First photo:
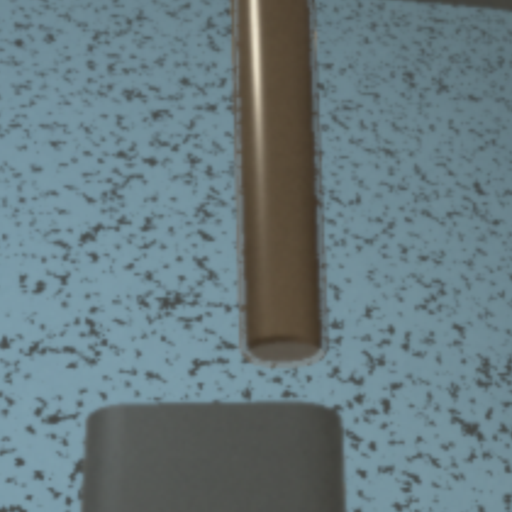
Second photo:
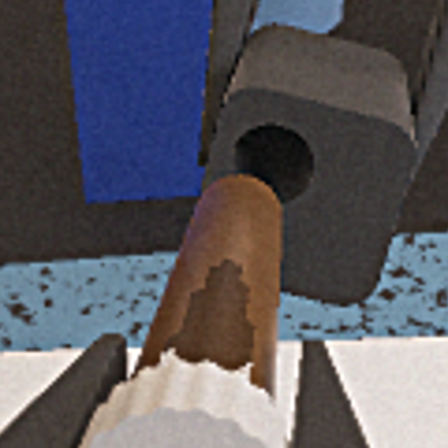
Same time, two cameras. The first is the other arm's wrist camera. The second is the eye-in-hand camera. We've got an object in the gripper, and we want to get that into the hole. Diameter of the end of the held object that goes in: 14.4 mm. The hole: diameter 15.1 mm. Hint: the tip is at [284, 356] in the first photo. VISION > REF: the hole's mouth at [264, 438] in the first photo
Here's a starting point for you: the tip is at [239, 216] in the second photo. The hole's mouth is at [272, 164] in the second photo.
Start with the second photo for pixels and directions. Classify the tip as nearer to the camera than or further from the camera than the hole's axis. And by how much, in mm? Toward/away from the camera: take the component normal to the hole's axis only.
Further, 4.6 mm
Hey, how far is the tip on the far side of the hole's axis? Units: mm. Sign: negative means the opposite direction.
+4.6
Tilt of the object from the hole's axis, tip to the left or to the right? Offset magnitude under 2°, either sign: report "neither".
neither
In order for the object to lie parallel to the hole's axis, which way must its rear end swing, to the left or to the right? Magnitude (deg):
Left, 1°
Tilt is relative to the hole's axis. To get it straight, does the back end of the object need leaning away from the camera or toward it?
Away from the camera
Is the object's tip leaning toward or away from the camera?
It's leaning away from the camera.
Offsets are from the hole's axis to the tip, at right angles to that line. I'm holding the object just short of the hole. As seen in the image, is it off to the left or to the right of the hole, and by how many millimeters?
To the left, 3.4 mm
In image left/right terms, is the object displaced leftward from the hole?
Yes
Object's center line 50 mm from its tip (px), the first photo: [275, 70]
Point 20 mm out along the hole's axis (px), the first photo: [262, 319]
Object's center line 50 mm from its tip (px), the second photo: [222, 298]
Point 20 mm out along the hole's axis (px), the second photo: [263, 204]
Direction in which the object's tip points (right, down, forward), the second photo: [-0.07, -0.24, 0.97]
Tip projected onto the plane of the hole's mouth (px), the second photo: [247, 184]
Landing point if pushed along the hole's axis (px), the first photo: [286, 449]
